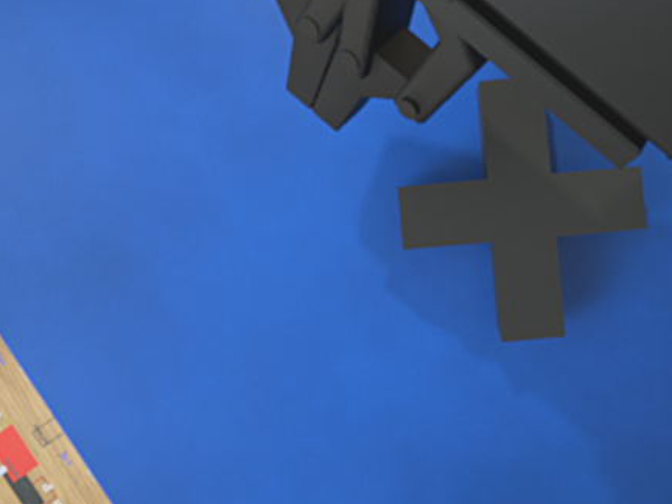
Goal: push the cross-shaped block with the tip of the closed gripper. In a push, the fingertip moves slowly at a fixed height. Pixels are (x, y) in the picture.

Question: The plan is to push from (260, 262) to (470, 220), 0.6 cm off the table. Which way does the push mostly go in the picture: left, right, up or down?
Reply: right

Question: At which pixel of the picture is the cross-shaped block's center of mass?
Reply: (518, 207)

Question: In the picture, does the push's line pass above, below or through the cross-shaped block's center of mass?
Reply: Through it

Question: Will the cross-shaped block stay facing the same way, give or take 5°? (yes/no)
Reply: yes
